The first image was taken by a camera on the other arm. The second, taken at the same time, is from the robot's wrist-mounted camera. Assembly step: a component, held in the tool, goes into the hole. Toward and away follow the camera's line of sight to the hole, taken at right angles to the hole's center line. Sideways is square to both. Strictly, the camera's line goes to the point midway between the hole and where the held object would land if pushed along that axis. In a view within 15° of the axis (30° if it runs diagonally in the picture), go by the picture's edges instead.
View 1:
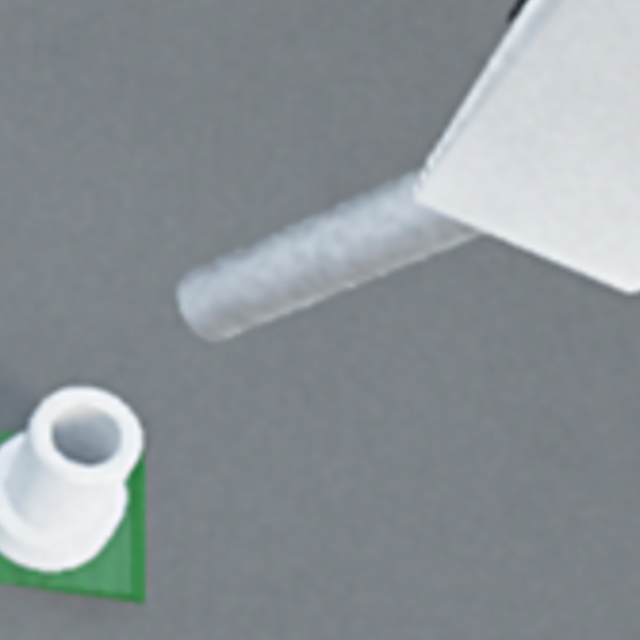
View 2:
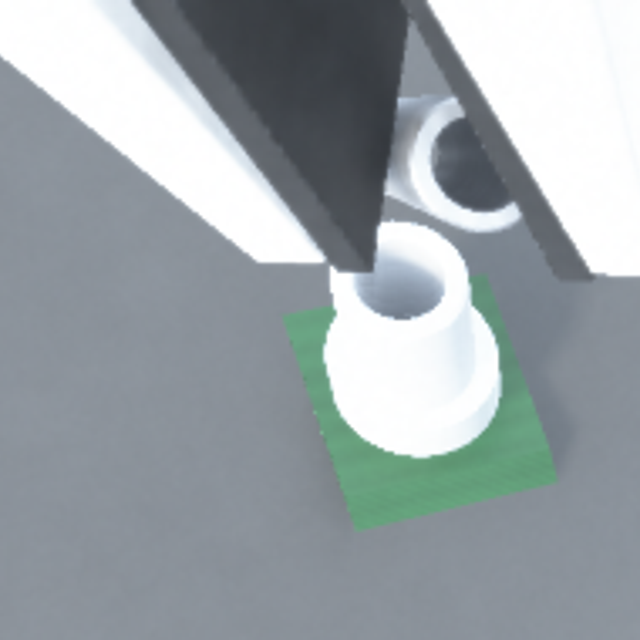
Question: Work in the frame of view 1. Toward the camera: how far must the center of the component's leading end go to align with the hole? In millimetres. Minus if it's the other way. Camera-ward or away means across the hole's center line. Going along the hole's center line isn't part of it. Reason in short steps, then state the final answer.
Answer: View 1: tip at (205, 305), hole at (86, 433)
View 2: tip at (402, 148), hole at (399, 277)
Let g be the gap along the axis, d the offset away from view 1's camera, and s the offset to the right in view 1
s ≈ 3.7 mm
In view 1 it looks 15.9 mm out along the axis: 0.48 g + 0.87 d - 0.01 s = 15.9
In view 2 it looks 9.4 mm out along the axis: 0.48 g - 0.25 d - 0.84 s = 9.4
Solving: g = 27.7 mm, d = 3.1 mm
Final answer: 3.1

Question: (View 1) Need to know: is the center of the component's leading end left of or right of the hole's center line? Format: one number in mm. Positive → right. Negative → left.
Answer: 3.7

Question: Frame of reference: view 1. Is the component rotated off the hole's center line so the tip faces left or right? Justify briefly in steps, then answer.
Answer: Tip at (205, 305)
20 mm back along its center line: (391, 226)
If it were straight, that would be at (272, 194)
The difference has a component of 121.2 px right
At about 12.07 px/mm, that's 121.2 / 12.07 = 10.0 mm
Its tail end leans asin(10.0 / 20) = 30° that way, so its tip points left
Final answer: Left
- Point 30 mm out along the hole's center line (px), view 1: (162, 299)
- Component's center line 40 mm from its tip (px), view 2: (463, 161)
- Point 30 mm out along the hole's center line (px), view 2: (366, 78)
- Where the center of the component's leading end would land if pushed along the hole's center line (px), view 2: (428, 321)
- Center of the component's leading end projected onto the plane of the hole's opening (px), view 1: (130, 428)

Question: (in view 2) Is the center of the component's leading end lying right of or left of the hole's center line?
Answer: Right

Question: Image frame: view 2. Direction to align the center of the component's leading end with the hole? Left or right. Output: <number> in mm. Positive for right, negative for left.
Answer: -1.8
